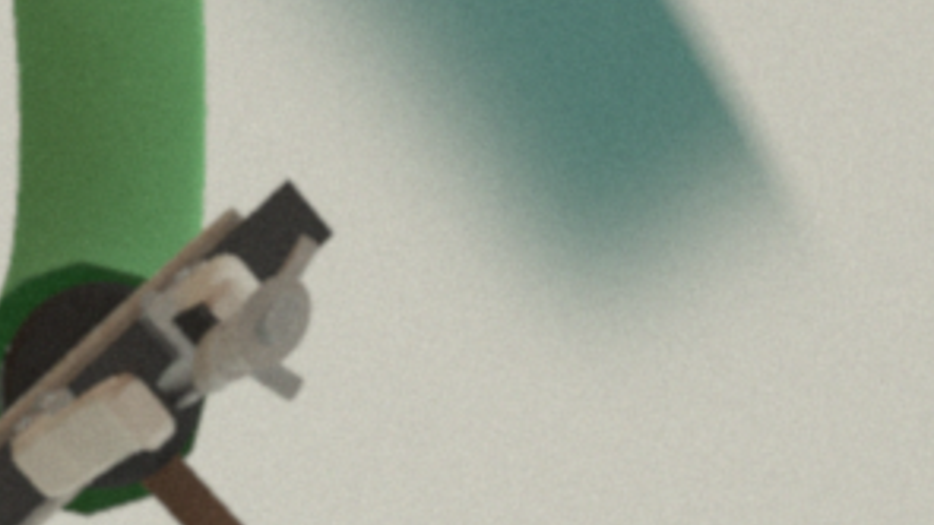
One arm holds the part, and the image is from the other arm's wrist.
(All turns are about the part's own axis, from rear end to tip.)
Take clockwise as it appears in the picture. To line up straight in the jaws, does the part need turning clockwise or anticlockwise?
clockwise

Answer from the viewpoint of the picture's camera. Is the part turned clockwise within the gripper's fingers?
no

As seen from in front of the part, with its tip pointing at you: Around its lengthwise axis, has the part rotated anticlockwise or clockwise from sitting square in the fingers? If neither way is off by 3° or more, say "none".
anticlockwise

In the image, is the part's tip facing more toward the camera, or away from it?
toward
